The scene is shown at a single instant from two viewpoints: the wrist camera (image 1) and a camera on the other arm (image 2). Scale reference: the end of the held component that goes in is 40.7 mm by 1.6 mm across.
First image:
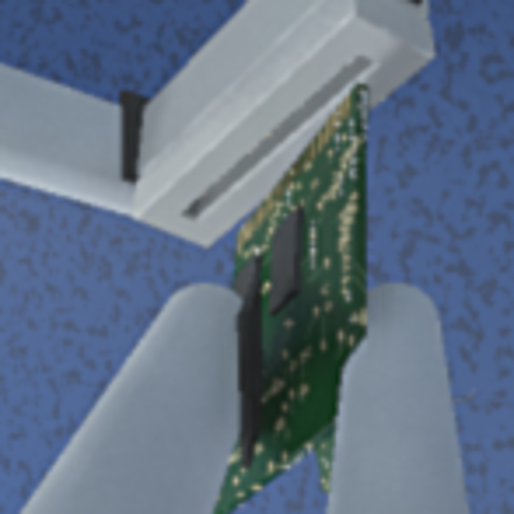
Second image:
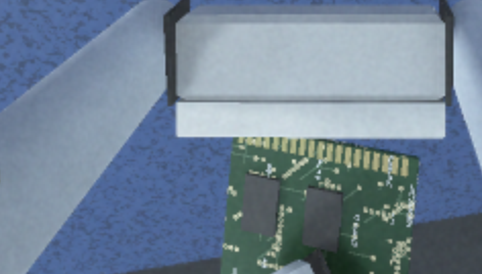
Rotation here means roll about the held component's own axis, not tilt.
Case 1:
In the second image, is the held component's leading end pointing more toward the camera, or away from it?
Toward

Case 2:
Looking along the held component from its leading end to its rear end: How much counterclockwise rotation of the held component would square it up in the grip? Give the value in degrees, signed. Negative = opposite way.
-28

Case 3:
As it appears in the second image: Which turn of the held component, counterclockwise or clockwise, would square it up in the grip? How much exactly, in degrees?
Clockwise, 28°
